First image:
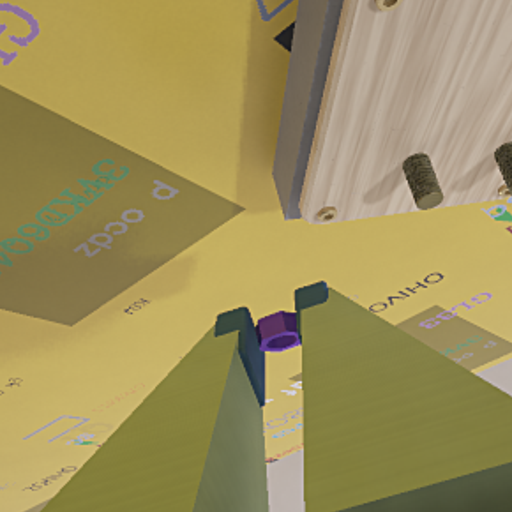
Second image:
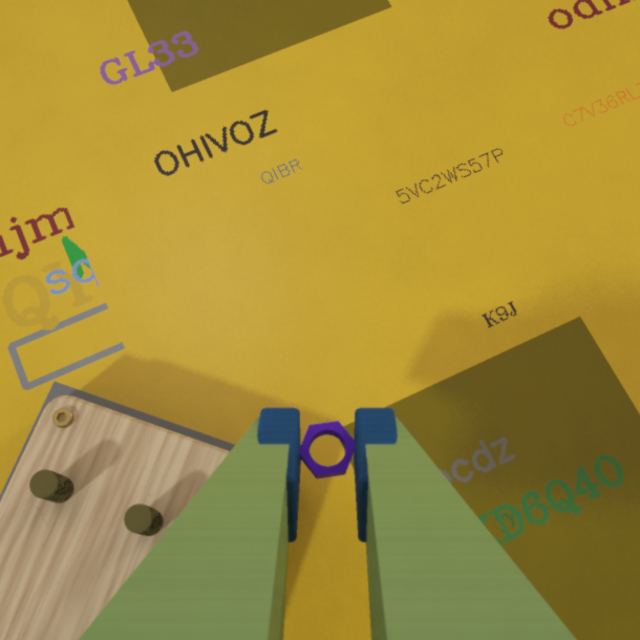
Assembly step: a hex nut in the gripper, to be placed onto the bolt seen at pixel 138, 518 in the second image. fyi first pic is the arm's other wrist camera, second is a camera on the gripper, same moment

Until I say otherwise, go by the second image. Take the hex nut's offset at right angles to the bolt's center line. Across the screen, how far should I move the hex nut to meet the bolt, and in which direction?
38 mm to the left
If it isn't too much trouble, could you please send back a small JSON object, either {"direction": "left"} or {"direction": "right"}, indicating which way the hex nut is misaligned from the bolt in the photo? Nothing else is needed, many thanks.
{"direction": "right"}
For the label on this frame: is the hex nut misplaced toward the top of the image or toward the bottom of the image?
Top
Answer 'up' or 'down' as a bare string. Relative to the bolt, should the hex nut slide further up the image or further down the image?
down
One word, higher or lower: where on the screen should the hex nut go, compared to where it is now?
lower
